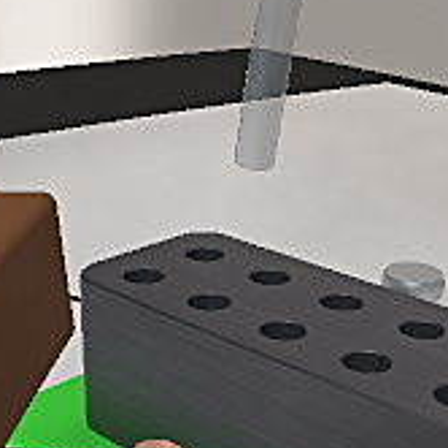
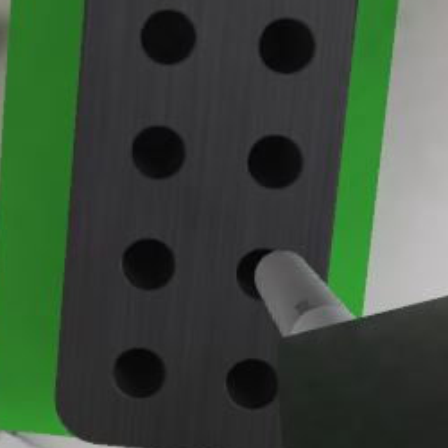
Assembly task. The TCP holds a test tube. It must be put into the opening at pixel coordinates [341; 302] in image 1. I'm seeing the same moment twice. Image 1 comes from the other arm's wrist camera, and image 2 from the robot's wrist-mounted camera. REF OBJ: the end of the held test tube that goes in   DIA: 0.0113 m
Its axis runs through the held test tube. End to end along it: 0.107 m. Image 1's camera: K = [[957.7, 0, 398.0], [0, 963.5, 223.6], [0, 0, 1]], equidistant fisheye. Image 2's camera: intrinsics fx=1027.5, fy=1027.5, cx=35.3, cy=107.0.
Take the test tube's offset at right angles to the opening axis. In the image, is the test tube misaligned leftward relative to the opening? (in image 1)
Yes
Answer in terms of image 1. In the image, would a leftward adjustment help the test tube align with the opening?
No
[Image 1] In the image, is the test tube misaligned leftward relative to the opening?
Yes
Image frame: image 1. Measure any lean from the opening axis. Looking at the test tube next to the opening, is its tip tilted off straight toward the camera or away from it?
Its tip is tilted off away from the camera.
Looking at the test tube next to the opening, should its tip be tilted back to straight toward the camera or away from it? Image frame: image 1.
Its tip should be tilted back toward the camera.
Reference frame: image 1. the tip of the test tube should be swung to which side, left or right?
right
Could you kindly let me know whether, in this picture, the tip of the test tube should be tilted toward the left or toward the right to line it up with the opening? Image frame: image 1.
The tip should be tilted toward the right.
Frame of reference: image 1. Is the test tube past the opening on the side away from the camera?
No
